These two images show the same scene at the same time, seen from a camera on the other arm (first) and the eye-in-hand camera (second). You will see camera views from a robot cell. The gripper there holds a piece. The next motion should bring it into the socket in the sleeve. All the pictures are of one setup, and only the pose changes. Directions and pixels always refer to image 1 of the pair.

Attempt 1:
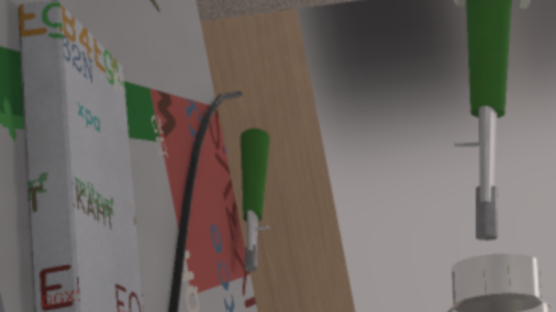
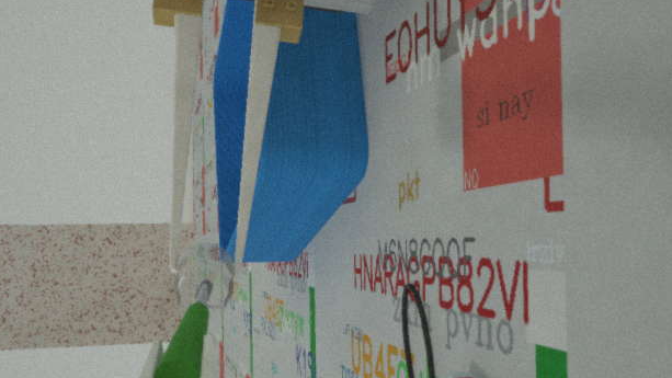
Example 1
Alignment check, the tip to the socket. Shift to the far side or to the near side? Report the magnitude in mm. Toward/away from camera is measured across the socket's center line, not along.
Far side, 5 mm
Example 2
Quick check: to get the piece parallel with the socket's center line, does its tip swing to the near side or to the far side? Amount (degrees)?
Near side, 5°
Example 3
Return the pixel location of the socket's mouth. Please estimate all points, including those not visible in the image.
(496,266)
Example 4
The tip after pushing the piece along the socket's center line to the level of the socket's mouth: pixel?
(487,258)

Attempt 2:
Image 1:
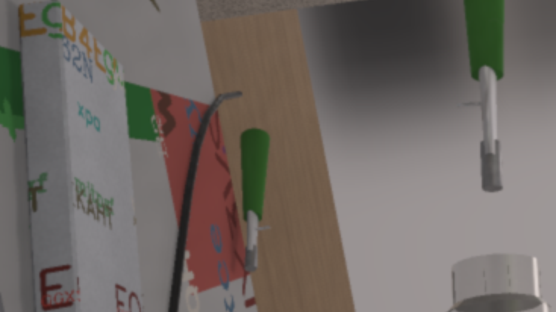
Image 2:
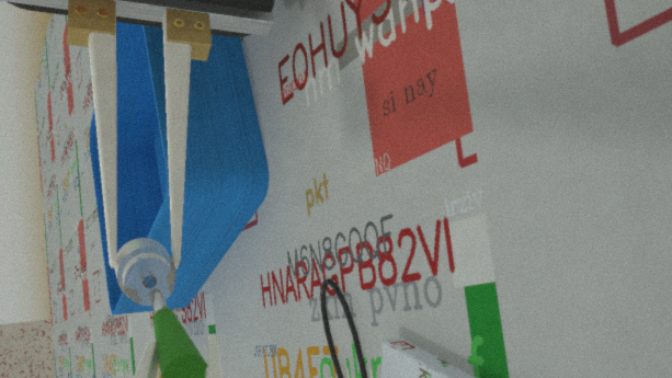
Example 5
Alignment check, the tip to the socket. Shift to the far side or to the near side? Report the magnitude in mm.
0 mm
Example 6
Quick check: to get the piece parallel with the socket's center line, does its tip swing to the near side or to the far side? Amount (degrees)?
0°
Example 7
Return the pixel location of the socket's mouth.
(496,266)
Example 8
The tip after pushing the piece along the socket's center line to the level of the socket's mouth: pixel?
(496,266)

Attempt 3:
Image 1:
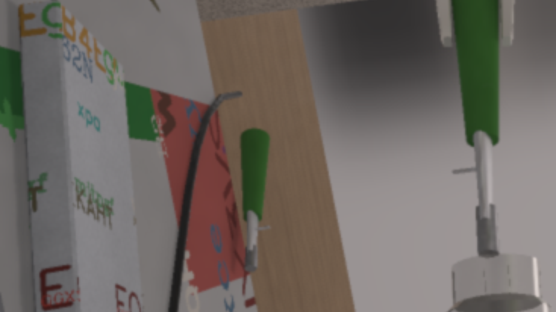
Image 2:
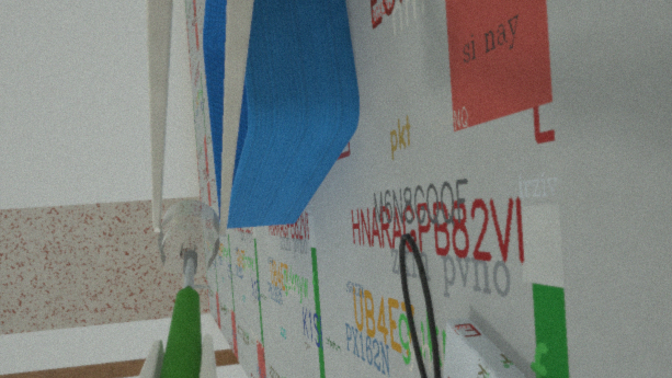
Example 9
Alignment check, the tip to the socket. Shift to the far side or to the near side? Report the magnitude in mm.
Far side, 1 mm
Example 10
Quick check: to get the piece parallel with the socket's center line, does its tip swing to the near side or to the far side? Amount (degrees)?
Far side, 6°
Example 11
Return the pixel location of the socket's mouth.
(496,266)
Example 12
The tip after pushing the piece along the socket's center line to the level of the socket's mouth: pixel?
(489,265)
